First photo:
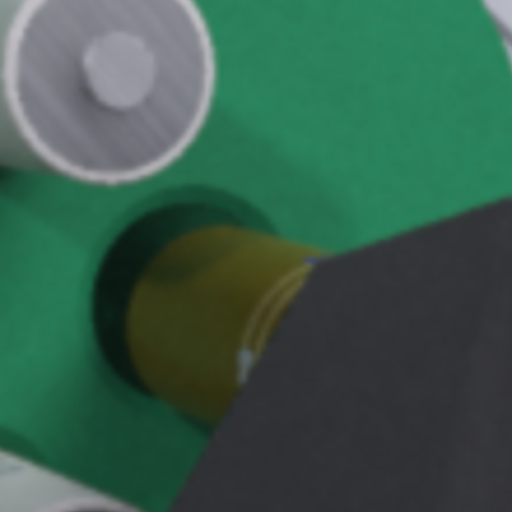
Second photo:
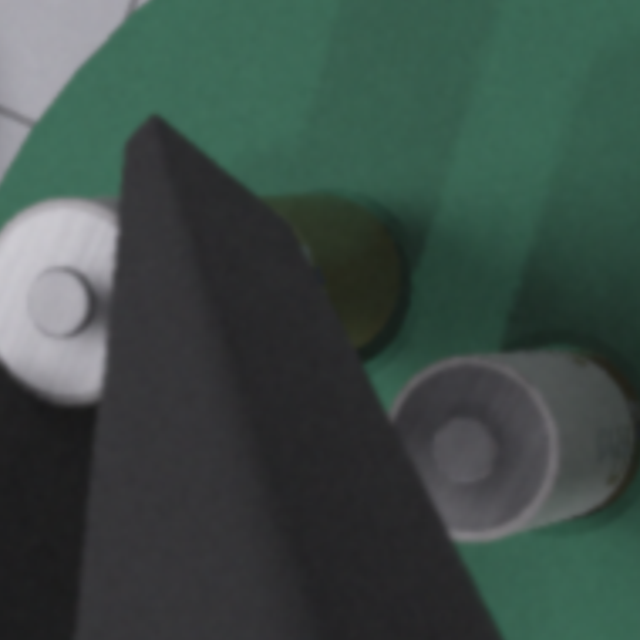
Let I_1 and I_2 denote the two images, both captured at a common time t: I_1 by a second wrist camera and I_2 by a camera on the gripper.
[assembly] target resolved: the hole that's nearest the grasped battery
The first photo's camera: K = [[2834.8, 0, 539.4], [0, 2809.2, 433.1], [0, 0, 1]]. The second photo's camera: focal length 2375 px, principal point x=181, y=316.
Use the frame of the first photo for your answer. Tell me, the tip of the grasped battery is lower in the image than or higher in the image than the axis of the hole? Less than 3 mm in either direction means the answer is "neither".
neither

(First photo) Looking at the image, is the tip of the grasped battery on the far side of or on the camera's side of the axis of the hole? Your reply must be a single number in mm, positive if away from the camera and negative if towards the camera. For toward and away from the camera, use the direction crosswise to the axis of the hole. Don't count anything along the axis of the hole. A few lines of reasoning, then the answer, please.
The first photo: tip at x=217, y=322, hole at x=189, y=304
The second photo: tip at x=324, y=274, hole at x=329, y=287
Let g be the gap along the axis, d the offset away from the first photo's camera, and s the offset downward in the first photo
s ≈ 0.8 mm
In the first photo it looks 2.3 mm out along the axis: 0.44 g + 0.9 d = 2.3
In the second photo it looks -1.1 mm across the axis (down is positive): -1.0 d - 0.03 s = -1.1
Solving: g = 3.0 mm, d = 1.1 mm
=> 1.1

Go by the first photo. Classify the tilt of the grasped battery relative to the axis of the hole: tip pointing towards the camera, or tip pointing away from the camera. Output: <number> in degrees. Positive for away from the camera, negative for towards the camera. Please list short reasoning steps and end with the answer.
If it were straight, the grasped battery would be seen about 27° from end-on
It's seen about 24° from end-on
Its tail end leans 27 - 24 = 3° towards the camera, so its tip points away from the camera
=> 3

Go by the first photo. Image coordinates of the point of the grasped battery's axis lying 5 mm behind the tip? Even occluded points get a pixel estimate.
x=244, y=331

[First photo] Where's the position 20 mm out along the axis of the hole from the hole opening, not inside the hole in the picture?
x=315, y=337

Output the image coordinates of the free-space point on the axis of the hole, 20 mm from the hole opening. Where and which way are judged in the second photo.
x=237, y=286

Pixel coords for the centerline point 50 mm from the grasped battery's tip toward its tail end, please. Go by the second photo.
x=66, y=302

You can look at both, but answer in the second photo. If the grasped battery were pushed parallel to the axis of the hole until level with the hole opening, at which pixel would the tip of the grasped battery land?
x=337, y=275

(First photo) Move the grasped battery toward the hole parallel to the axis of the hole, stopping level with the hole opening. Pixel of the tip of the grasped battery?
x=199, y=317

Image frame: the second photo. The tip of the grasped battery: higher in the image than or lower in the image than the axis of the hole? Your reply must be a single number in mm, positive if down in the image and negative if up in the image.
-1.1

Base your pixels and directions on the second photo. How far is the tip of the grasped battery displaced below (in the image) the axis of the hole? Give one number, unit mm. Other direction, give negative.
-1.1

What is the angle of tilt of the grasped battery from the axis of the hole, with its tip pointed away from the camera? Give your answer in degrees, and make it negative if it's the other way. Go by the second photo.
2

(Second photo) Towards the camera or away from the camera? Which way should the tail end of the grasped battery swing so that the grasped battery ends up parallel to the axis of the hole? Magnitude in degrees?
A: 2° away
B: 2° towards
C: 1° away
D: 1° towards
A
